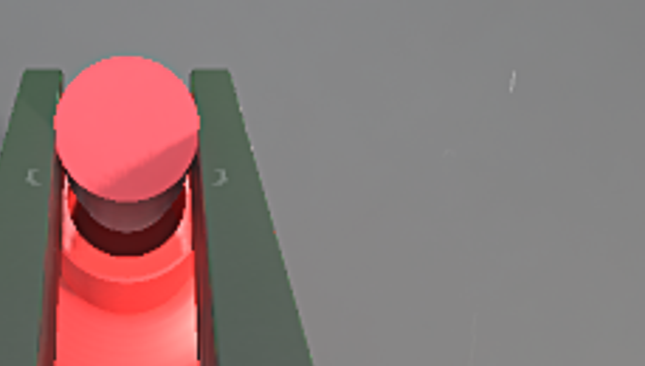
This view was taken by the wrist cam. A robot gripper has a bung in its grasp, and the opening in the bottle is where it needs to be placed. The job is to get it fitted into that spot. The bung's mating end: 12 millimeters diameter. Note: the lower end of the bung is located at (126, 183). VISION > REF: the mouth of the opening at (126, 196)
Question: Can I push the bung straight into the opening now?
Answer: Yes. It's lined up and straight, so slide it straight in.

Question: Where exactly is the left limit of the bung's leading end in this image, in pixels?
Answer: (80, 183)

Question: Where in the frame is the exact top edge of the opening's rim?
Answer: (126, 136)

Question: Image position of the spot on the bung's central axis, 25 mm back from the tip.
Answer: (126, 129)

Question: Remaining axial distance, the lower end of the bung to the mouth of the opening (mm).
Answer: Can't tell exactly from nearly end-on: roughly 0 to 18 mm. A look from the side would help.

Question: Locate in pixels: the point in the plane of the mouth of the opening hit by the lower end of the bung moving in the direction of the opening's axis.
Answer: (126, 194)

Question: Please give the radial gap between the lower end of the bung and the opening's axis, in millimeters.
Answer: 0.2 mm
